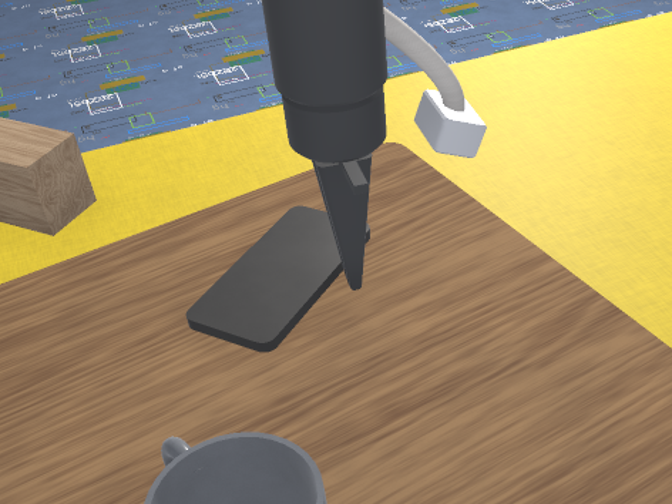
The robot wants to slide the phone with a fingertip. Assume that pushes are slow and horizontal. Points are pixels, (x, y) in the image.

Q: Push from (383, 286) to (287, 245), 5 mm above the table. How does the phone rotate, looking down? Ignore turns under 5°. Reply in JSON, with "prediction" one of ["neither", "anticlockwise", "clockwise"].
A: {"prediction": "anticlockwise"}
